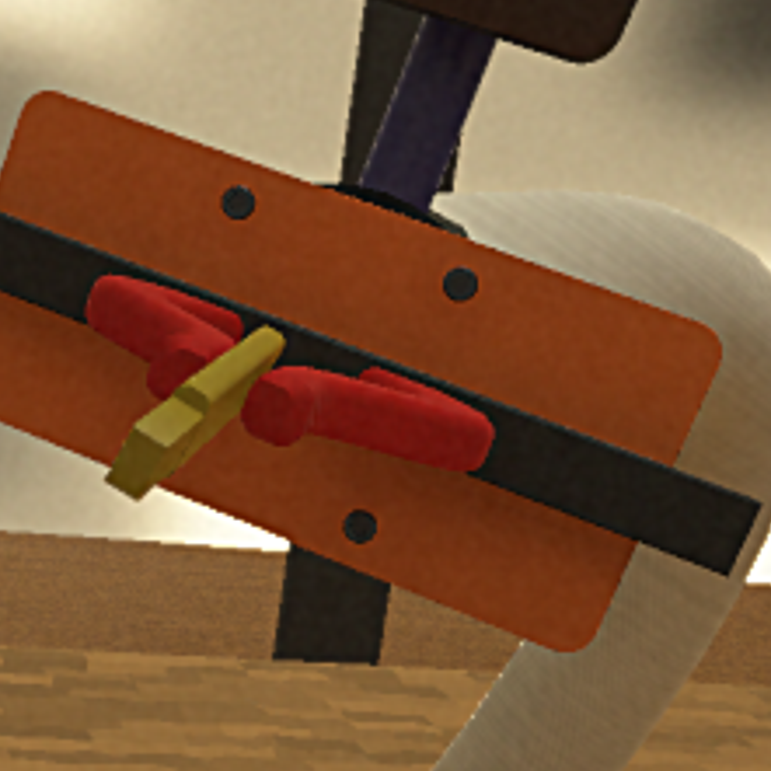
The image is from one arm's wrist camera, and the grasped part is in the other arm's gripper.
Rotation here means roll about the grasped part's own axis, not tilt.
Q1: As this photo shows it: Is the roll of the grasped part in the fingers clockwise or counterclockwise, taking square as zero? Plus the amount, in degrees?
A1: 10 degrees clockwise
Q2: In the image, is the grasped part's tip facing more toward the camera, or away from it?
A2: Toward
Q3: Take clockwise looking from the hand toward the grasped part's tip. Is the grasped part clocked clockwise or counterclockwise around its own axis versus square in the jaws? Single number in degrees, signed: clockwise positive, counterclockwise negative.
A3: -10
